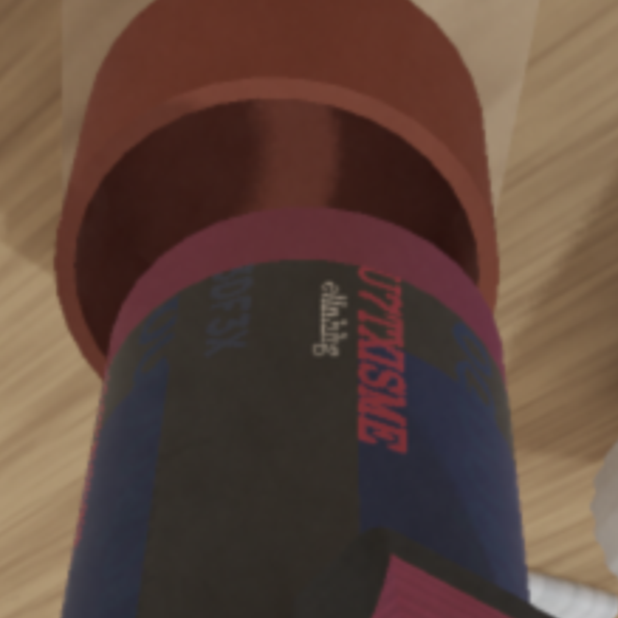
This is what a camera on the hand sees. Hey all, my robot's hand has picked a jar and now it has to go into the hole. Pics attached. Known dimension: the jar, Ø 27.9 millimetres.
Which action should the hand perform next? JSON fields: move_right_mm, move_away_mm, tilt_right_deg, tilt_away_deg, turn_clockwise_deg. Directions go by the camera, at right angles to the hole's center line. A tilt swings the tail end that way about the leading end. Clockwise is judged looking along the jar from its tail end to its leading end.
{"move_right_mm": -2.5, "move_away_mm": -0.6, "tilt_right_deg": 0, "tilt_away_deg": 0, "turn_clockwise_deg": 0}
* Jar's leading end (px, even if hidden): (306, 363)
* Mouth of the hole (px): (276, 283)
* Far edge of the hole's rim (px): (269, 441)
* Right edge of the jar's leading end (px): (472, 371)
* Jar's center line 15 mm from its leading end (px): (301, 500)
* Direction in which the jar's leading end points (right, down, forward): [0.04, -0.68, 0.73]
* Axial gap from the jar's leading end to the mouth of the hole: 9.0 mm
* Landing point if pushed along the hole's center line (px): (308, 291)
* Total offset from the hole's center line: 2.5 mm
